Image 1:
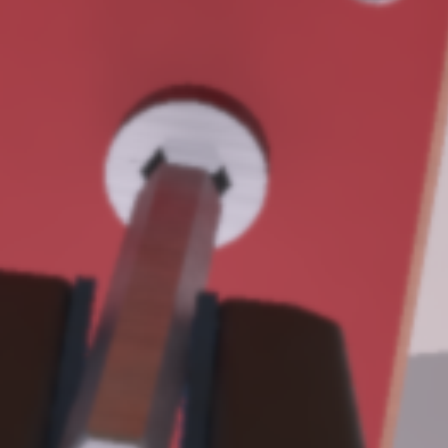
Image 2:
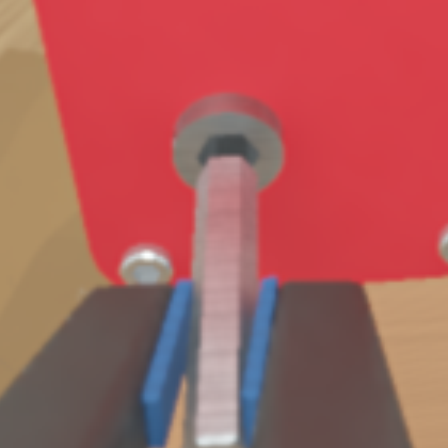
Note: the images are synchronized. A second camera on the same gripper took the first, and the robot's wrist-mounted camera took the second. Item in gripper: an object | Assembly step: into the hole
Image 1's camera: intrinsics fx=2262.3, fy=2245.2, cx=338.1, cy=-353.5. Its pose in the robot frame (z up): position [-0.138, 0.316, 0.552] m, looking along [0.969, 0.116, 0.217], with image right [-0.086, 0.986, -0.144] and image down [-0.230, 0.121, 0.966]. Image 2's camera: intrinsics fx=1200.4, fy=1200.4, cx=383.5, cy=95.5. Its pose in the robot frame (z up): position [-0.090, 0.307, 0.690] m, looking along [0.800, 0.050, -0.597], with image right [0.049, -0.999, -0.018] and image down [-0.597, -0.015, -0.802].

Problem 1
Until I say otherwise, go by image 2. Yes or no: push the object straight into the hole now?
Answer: Yes. It's lined up and straight, so push it straight in.
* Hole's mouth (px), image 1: (185, 177)
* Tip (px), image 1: (180, 196)
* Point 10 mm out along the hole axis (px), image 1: (166, 250)
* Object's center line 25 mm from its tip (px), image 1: (125, 410)
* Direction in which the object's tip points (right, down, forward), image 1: [0.05, -0.21, 0.98]
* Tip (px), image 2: (228, 175)
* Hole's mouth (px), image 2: (228, 156)
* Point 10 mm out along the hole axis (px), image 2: (227, 229)
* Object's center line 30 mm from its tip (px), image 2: (220, 445)
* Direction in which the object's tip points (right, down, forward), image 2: [-0.08, -0.59, 0.80]
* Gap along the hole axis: 3 mm
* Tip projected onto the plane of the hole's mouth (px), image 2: (228, 156)
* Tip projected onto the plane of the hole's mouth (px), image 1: (185, 178)

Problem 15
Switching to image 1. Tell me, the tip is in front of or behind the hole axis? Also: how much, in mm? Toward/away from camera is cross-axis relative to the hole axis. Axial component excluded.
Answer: 0 mm
